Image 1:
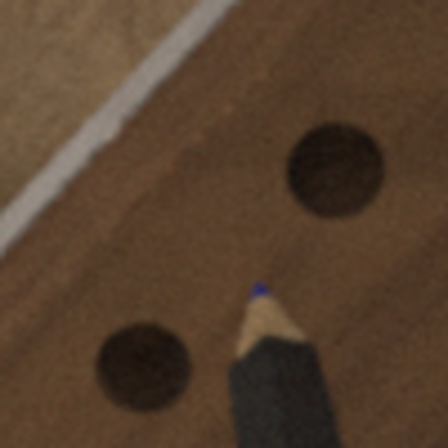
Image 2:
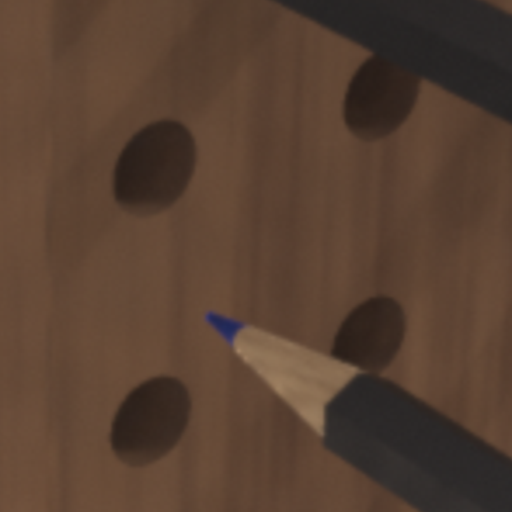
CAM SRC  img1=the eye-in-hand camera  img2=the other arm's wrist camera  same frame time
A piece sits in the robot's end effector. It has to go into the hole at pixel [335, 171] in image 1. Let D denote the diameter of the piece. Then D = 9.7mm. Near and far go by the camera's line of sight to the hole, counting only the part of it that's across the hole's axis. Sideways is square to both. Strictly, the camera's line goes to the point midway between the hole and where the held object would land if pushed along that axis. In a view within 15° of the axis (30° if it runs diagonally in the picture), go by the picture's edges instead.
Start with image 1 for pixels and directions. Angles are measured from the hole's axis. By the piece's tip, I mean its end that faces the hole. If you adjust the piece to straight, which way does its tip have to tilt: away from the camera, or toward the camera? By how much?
Away from the camera, 2 degrees

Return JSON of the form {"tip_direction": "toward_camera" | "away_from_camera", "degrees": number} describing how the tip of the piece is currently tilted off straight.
{"tip_direction": "toward_camera", "degrees": 2}

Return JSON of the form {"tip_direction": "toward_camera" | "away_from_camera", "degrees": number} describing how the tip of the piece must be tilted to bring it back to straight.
{"tip_direction": "away_from_camera", "degrees": 2}

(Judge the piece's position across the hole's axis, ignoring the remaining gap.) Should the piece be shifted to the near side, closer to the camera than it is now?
Yes

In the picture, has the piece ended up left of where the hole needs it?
Yes

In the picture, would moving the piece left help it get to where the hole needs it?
No

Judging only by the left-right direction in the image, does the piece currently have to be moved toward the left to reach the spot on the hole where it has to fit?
No
